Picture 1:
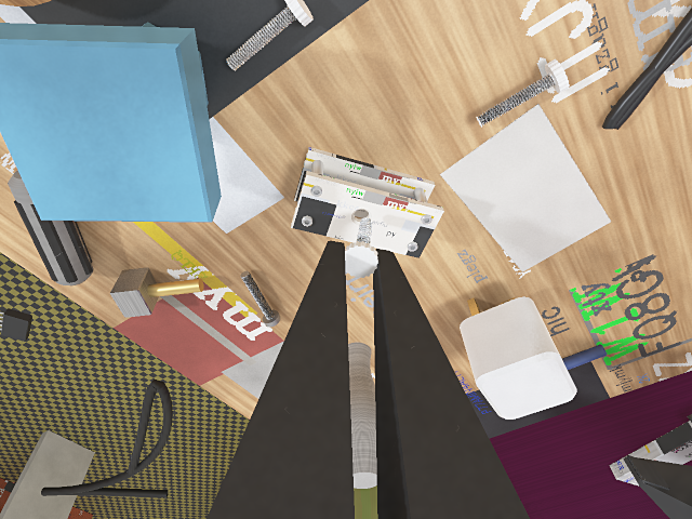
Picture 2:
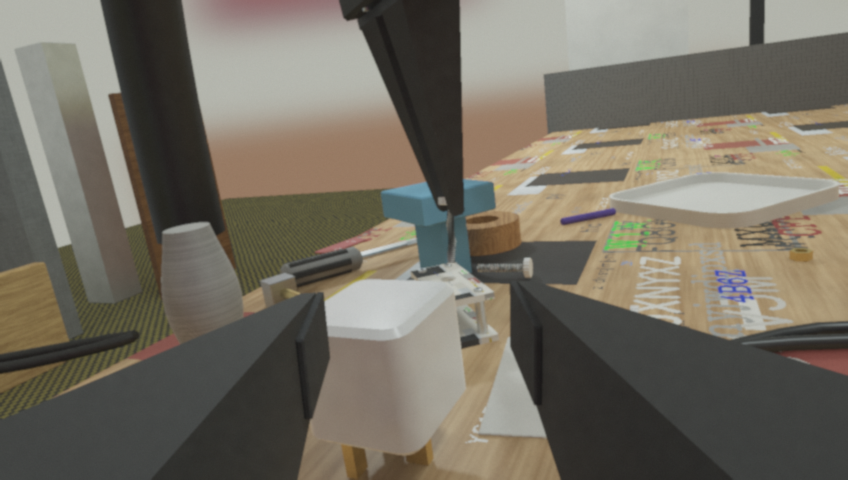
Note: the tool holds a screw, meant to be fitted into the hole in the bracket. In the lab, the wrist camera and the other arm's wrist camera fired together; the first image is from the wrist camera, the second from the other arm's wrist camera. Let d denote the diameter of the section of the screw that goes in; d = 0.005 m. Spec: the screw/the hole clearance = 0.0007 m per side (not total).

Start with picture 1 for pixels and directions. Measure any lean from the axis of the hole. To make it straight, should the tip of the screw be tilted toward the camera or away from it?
The tip should be tilted 12° toward the camera.
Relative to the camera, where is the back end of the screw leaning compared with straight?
Toward the camera
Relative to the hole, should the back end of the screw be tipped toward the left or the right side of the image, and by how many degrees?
Toward the right side, 6 degrees
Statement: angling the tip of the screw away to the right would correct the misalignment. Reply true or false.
false
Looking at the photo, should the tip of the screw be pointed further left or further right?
It should be pointed further left.
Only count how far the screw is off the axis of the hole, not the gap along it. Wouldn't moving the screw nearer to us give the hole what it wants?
No
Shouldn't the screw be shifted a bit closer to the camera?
No
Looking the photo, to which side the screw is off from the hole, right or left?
Right
